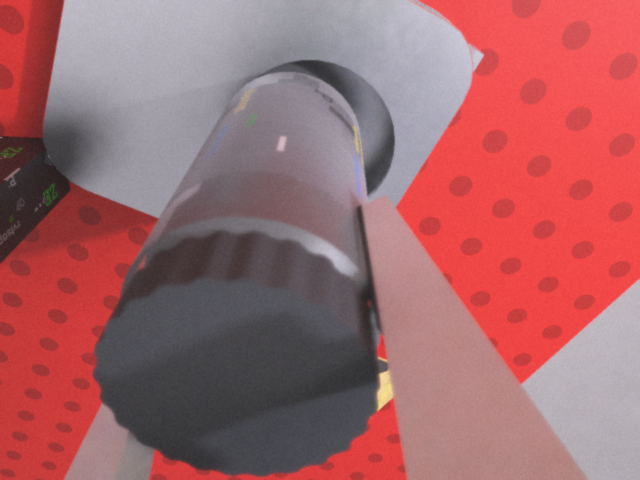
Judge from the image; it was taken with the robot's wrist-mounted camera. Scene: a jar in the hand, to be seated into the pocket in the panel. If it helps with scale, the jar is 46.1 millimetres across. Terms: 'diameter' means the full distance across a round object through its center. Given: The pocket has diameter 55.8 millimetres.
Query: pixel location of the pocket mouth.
[310, 146]
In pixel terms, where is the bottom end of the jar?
[290, 141]
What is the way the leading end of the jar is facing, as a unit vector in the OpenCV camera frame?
[0.03, -0.53, 0.84]
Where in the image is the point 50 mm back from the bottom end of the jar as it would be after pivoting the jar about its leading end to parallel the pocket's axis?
[275, 218]
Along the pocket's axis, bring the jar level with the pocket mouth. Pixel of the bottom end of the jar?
[290, 141]
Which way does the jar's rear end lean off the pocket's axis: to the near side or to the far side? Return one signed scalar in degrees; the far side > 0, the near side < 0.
-0.6
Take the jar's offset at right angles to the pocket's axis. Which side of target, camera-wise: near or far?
Near.
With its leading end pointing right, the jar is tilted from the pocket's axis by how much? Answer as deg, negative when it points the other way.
0.5
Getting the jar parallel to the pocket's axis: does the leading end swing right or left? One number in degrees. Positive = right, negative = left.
-0.5
